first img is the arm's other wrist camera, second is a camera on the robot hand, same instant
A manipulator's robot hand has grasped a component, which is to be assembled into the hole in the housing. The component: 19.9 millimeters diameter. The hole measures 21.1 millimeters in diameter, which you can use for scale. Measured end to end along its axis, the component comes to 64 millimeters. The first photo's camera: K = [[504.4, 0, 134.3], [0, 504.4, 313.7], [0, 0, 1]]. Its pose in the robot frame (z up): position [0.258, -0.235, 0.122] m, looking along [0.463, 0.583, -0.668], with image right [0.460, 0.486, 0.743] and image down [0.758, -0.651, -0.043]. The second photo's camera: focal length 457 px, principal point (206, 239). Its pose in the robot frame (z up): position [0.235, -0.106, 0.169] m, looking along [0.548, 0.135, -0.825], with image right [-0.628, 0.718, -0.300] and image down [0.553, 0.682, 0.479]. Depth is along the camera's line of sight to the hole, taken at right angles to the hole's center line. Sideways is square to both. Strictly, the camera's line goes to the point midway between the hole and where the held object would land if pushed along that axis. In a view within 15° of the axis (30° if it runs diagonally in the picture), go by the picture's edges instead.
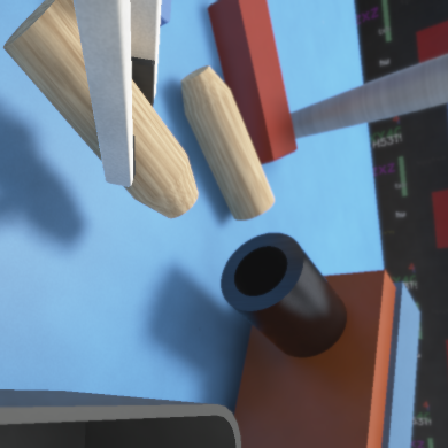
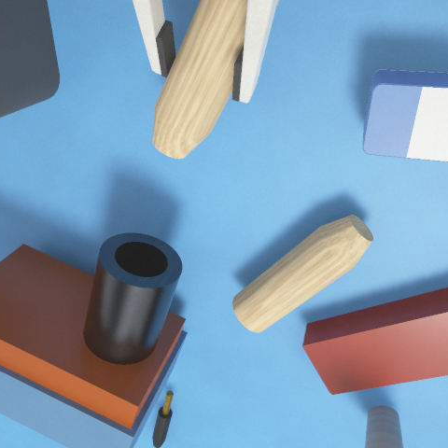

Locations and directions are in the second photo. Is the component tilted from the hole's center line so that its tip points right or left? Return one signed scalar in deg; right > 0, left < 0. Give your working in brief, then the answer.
Tip at (169, 148)
30 mm back along its center line: (208, 65)
If it were straight, that would be at (192, 59)
The difference has a component of 16.7 px right
At about 3.32 px/mm, that's 16.7 / 3.32 = 5.0 mm
Its rear end leans asin(5.0 / 30) = 10° that way, so its tip points left
Answer: -10

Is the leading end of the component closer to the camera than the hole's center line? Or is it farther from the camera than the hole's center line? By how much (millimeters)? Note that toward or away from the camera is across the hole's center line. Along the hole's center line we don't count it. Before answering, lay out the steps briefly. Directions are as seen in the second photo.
The second photo: tip at (169, 148), hole at (141, 258)
The first photo: tip at (181, 203), hole at (259, 270)
Let g be the gap along the axis, d the offset away from the second photo's camera, and s the offset to the right in the second photo
s ≈ -0.9 mm
In the second photo it looks 38.4 mm out along the axis: 0.78 g + 0.62 d = 38.4
In the first photo it looks -3.5 mm across the axis (right is positive): -0.88 d + 0.48 s = -3.5
Solving: g = 46.5 mm, d = 3.5 mm
Answer: Farther, 3.5 mm

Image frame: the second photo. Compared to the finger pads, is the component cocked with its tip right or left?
Left

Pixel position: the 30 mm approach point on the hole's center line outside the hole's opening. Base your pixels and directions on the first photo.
(218, 225)

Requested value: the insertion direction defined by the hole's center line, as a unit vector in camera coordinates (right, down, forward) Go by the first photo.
[0.62, 0.43, 0.66]

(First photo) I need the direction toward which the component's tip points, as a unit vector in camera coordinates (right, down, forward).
[0.60, 0.57, 0.56]

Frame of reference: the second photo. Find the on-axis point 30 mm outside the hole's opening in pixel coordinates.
(159, 194)

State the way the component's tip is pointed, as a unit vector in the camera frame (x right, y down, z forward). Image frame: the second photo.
[-0.44, 0.73, 0.52]

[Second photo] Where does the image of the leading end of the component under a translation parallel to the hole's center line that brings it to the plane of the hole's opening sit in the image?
(141, 252)

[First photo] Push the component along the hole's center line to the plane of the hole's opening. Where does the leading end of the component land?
(251, 275)
